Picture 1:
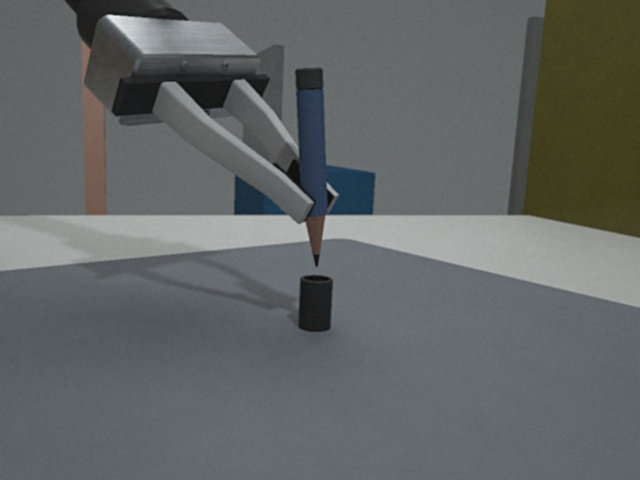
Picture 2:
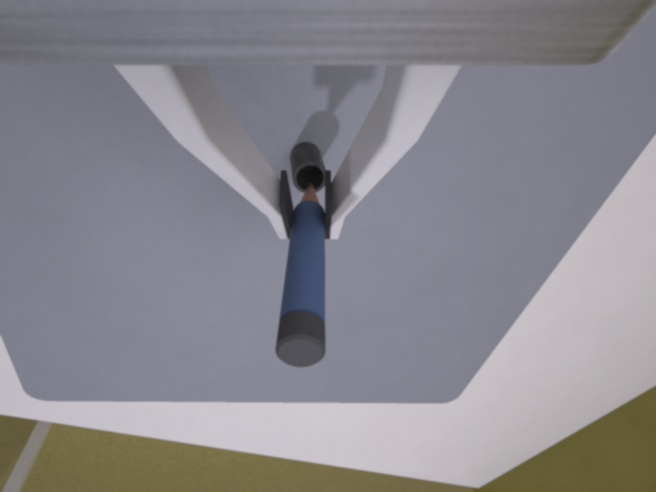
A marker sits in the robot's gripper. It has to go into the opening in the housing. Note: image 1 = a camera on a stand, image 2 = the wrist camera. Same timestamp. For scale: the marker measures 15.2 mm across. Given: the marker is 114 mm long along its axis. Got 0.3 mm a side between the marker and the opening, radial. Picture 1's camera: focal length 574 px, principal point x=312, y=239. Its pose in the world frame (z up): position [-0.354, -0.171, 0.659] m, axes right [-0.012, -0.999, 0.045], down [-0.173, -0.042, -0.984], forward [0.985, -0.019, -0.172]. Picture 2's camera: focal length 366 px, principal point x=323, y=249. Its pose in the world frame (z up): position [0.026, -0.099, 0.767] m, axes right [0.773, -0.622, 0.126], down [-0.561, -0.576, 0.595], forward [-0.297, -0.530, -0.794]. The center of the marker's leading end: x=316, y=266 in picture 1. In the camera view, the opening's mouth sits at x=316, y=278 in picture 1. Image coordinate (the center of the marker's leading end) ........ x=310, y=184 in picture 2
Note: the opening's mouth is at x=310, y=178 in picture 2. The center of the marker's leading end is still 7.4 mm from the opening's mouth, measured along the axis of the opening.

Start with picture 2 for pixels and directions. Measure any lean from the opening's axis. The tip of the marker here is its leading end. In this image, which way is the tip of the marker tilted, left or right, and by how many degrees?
Right, 7 degrees
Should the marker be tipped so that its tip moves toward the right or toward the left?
Its tip should move toward the left.
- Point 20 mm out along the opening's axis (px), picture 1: x=318, y=245
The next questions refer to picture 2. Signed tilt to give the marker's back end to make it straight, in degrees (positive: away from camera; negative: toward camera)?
+2°
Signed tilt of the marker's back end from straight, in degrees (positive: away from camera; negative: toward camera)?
-2°
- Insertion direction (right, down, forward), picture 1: [-0.04, 0.98, 0.17]
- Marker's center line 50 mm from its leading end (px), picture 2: x=307, y=235
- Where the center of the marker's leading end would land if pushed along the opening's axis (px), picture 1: x=316, y=278
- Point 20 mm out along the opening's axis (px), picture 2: x=313, y=195
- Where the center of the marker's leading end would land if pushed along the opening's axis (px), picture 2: x=309, y=178
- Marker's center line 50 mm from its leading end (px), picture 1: x=313, y=183
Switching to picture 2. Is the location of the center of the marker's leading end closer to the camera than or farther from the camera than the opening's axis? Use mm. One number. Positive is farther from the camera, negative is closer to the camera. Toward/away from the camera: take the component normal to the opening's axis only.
-0.2
